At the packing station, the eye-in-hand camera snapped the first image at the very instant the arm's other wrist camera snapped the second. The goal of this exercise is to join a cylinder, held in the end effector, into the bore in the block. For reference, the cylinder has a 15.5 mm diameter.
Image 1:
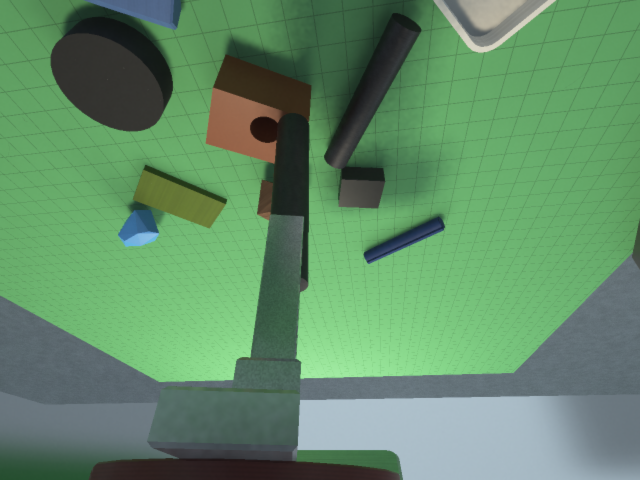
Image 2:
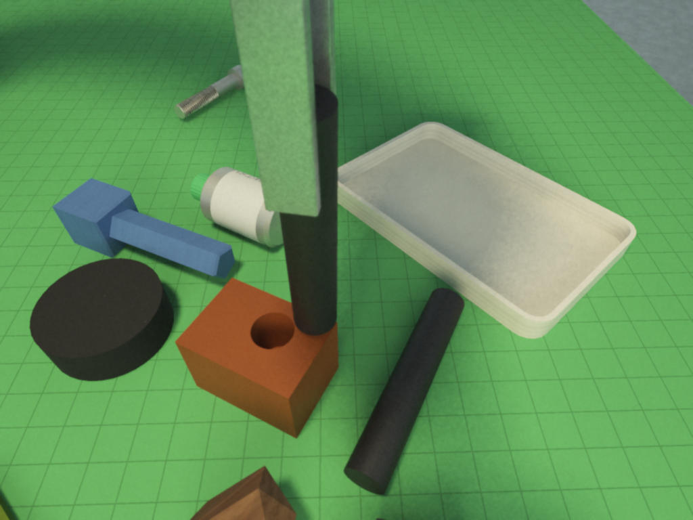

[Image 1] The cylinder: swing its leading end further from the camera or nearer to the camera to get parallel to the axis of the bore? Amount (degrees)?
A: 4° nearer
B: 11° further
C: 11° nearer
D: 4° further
D
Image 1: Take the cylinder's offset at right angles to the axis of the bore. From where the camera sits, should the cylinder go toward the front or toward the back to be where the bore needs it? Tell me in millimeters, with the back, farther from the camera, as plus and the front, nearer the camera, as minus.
+8 mm
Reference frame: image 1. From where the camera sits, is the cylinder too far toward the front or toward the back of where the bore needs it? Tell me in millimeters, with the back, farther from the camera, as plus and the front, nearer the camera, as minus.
-8 mm
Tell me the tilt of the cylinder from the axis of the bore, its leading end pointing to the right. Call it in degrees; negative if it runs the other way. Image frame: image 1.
-2
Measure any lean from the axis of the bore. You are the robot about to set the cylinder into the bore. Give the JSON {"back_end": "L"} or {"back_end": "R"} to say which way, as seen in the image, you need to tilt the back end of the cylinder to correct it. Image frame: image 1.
{"back_end": "L"}
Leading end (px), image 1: (293, 126)
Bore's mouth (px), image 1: (265, 130)
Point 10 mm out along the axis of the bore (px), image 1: (263, 142)
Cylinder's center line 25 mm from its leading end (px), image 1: (292, 162)
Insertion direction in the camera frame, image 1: [0.02, -0.80, 0.60]
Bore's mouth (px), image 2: (272, 330)
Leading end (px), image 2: (315, 316)
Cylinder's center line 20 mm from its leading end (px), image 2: (313, 283)
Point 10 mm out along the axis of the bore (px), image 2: (269, 313)
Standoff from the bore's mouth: 4 mm
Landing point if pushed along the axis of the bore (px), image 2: (315, 322)
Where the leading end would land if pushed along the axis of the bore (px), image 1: (294, 121)
